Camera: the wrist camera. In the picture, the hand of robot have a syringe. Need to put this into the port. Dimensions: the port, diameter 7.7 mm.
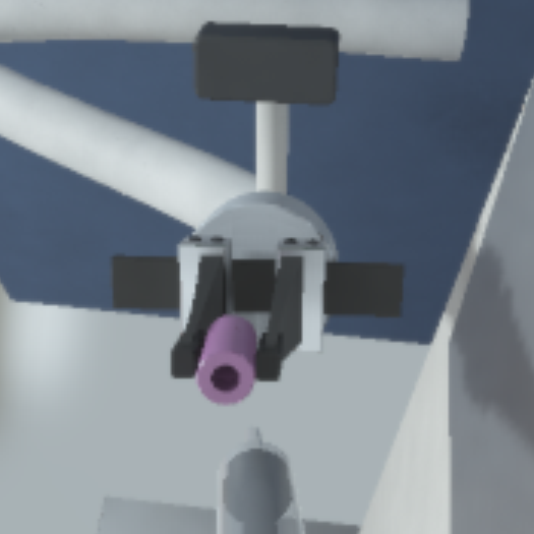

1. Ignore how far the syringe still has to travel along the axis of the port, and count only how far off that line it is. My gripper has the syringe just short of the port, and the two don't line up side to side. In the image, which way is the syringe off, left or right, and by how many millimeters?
Right, 8.1 mm
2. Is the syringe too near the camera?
No
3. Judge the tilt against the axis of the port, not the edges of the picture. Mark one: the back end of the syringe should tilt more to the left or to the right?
left
